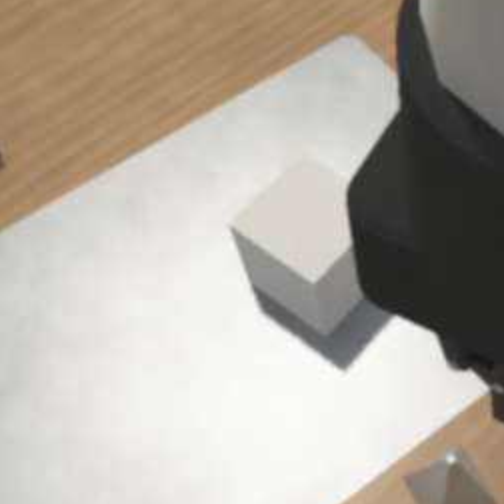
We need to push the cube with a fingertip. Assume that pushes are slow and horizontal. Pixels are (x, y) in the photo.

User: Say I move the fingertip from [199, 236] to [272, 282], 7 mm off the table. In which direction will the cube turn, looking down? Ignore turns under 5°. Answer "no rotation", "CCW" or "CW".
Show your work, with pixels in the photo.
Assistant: In the photo, it goes mostly right.
The center of mass is at [314, 244]. Projected to the push's height, it's at [319, 265].
The push's line passes below the center of mass.
Pushing right, below the center of mass, turns it counterclockwise.
Answer: CCW
